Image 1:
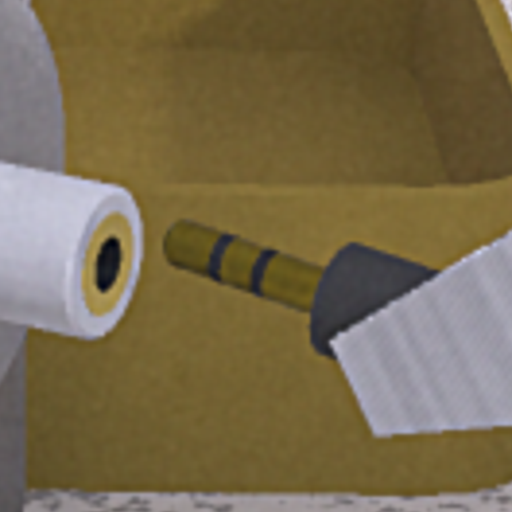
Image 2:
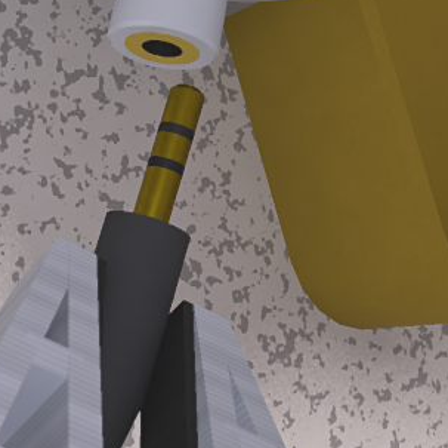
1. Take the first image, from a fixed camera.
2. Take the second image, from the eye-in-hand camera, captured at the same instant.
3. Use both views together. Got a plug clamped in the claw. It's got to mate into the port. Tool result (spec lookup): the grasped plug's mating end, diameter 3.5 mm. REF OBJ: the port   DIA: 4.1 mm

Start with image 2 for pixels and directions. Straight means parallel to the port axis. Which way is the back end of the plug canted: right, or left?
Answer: It's canted left.
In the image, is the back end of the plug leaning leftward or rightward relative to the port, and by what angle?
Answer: Leftward, 6°
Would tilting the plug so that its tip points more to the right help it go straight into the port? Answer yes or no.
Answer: no
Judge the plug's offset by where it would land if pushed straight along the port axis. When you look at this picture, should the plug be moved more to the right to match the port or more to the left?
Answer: left
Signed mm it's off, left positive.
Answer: -3.3 mm
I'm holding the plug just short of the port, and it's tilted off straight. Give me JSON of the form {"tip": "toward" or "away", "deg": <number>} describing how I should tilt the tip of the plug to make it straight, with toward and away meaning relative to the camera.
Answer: {"tip": "away", "deg": 2}
